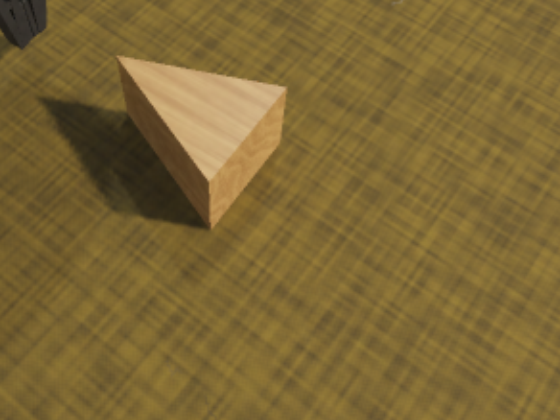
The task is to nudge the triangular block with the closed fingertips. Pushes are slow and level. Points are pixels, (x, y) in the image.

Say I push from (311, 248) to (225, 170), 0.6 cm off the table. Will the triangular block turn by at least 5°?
No
